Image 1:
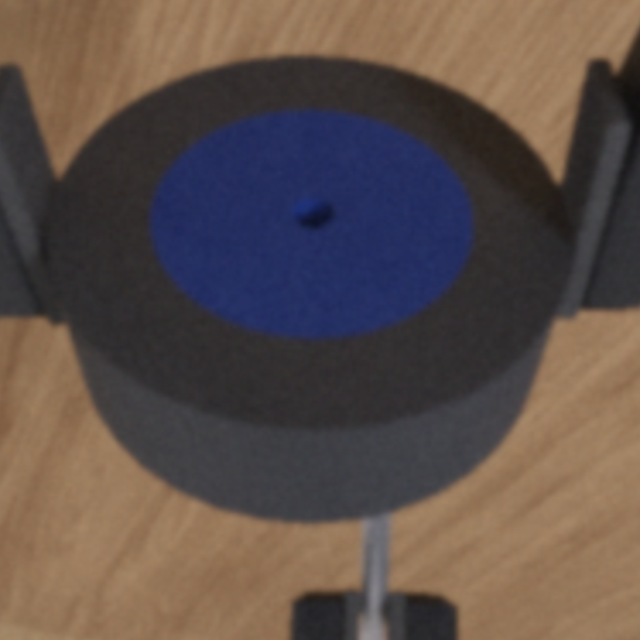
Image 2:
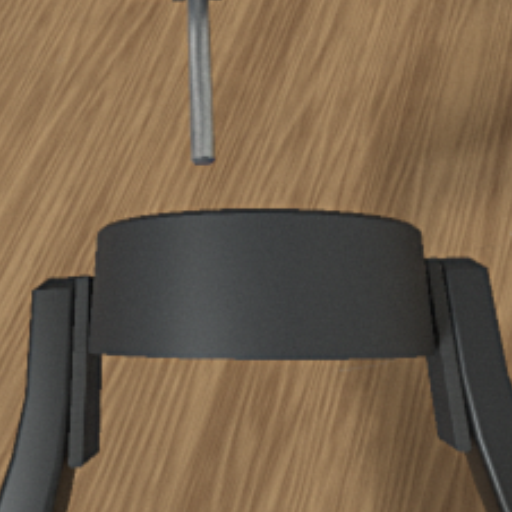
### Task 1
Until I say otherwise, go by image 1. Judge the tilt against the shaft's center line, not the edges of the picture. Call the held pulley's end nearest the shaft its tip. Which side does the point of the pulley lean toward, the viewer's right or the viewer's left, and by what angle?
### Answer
The viewer's left, 2.8°
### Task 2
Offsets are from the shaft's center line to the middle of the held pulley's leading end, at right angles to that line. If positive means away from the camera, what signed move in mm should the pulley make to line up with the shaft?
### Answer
-18 mm
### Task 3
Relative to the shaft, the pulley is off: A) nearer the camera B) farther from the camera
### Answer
B
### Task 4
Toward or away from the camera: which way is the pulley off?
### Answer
Away from the camera
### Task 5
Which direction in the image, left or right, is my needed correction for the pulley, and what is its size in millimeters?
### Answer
Right, 8 mm
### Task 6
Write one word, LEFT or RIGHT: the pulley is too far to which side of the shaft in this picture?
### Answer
LEFT
